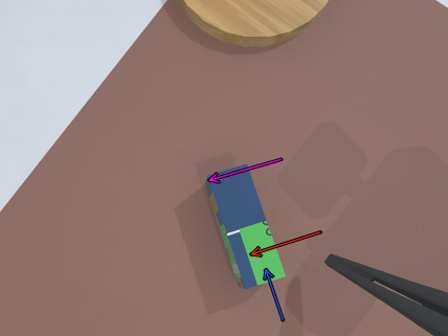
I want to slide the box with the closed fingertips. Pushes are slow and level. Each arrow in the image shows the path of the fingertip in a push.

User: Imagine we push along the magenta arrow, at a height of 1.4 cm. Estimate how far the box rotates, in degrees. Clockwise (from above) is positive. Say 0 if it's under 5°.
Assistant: -29
